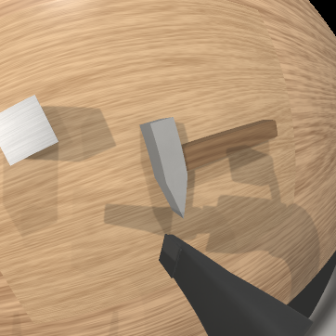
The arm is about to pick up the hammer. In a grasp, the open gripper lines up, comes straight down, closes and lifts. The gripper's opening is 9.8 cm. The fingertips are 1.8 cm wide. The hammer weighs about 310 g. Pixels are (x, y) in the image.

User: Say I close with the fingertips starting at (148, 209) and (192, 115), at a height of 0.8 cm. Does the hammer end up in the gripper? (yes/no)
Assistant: yes
